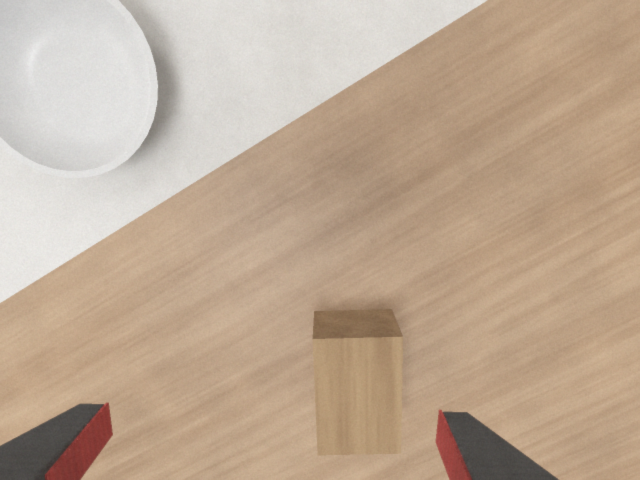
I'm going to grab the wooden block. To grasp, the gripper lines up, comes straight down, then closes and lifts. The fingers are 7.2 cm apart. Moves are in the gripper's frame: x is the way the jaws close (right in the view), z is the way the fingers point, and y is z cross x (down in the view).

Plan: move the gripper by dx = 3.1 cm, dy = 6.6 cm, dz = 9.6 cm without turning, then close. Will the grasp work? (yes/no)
yes
